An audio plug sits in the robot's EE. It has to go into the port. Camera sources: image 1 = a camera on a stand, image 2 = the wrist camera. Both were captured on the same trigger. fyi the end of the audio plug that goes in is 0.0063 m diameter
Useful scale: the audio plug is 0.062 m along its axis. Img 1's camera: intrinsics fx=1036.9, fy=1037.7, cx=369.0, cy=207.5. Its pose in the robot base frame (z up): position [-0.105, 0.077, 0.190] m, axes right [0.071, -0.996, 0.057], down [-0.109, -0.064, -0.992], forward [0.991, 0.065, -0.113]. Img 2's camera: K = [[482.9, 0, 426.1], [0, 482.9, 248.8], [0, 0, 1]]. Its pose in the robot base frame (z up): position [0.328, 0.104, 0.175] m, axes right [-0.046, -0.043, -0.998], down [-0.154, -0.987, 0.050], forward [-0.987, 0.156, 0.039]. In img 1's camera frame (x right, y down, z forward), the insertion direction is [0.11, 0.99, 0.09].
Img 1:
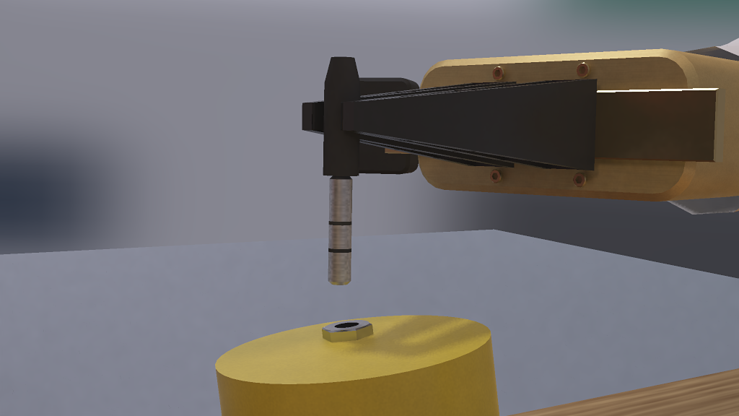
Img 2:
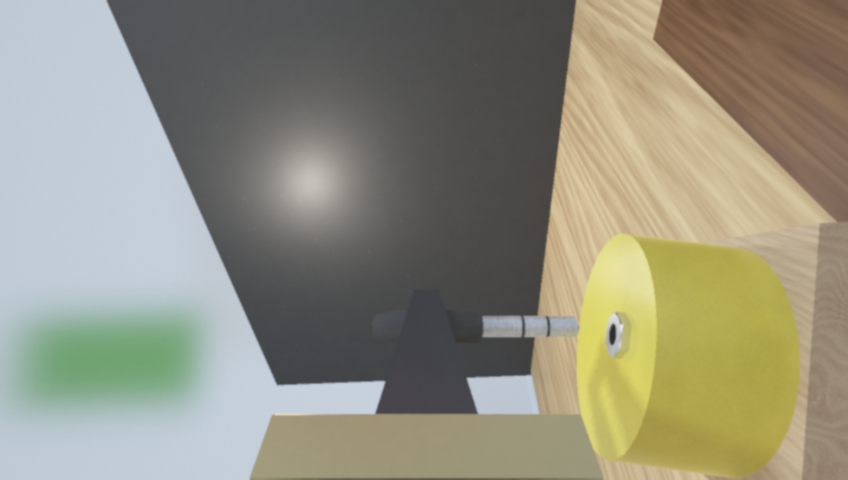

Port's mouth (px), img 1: [346, 325]
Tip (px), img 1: [339, 284]
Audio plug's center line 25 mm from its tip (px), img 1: [340, 193]
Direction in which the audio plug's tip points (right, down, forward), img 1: [-0.02, 1.00, 0.06]
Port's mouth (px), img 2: [612, 334]
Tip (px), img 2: [577, 326]
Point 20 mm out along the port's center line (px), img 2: [547, 325]
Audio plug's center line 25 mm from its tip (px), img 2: [495, 326]
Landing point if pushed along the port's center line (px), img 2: [615, 331]
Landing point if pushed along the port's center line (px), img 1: [344, 324]
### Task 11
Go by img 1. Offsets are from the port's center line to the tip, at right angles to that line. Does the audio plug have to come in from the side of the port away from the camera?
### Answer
Yes
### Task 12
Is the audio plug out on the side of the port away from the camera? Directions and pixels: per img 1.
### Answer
Yes
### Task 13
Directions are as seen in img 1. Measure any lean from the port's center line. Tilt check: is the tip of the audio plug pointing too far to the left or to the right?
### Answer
left
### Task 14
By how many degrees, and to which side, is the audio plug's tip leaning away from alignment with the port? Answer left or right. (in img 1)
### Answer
8 degrees, left
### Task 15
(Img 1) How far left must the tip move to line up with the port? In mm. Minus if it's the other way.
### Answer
-1
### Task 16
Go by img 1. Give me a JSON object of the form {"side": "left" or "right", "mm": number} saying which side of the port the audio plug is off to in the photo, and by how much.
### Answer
{"side": "left", "mm": 1}
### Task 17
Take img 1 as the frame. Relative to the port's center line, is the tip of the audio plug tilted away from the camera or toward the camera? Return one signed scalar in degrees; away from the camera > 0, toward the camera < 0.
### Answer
-1
